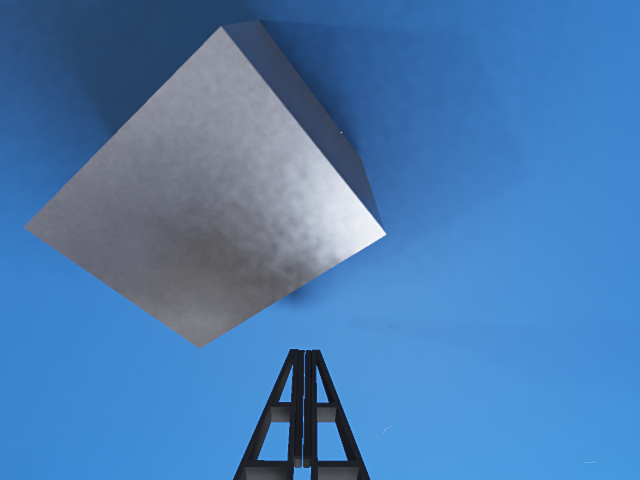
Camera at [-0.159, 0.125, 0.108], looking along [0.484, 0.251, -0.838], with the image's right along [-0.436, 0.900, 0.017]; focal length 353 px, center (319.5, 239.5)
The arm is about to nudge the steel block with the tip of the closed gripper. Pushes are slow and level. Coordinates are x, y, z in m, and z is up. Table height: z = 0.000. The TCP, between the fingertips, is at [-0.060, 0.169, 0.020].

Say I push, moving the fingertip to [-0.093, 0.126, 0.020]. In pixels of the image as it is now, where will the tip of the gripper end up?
[221, 250]

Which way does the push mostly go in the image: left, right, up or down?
up

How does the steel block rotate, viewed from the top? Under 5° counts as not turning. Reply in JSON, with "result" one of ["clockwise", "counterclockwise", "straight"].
{"result": "clockwise"}

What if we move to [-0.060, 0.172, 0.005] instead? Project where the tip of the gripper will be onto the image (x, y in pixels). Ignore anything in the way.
[313, 326]

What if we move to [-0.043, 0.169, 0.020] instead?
[287, 379]
